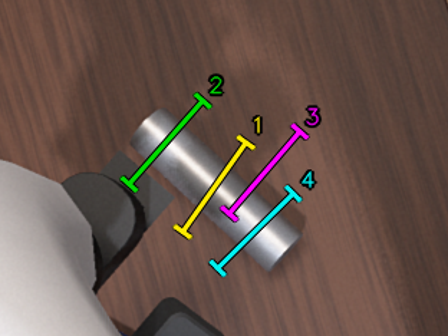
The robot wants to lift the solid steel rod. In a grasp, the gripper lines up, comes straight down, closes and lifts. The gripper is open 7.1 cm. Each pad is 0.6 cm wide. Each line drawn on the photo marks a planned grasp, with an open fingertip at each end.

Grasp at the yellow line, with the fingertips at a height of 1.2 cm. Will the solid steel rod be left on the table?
No.
